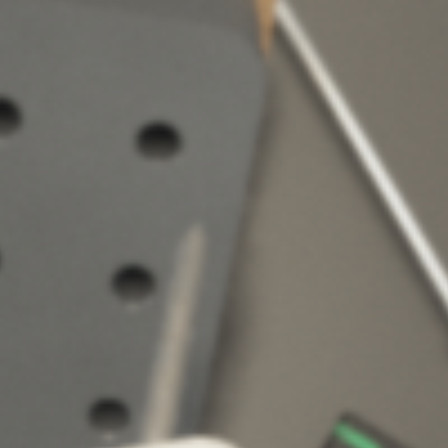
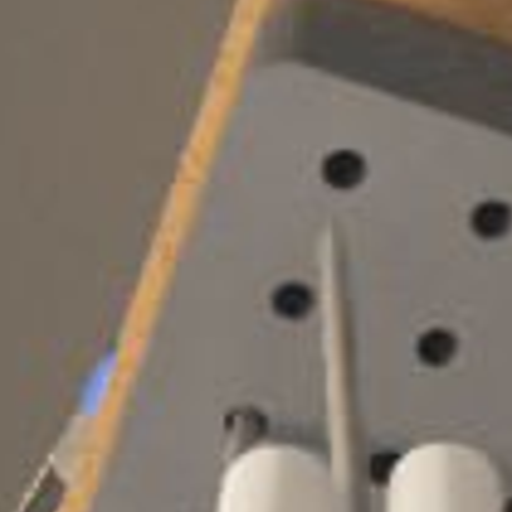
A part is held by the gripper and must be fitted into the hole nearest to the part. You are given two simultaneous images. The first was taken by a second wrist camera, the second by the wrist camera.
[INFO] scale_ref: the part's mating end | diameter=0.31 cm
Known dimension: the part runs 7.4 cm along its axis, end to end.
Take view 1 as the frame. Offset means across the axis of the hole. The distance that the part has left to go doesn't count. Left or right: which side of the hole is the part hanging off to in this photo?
right
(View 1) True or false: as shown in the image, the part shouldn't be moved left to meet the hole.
False
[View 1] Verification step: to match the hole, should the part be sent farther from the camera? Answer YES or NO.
YES
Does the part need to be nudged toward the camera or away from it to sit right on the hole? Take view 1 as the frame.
Away from it
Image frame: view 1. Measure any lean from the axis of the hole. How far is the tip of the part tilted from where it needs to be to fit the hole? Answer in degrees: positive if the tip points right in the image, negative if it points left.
+6.6°
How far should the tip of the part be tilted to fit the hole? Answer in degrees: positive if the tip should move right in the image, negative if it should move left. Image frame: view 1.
-6.6°
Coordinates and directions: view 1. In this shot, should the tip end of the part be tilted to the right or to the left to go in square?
It should be tilted to the left.
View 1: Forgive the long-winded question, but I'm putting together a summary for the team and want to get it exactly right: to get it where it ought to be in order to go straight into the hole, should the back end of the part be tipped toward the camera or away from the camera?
Toward
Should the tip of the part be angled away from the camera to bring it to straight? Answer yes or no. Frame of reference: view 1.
yes
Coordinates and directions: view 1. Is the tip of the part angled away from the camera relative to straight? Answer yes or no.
no
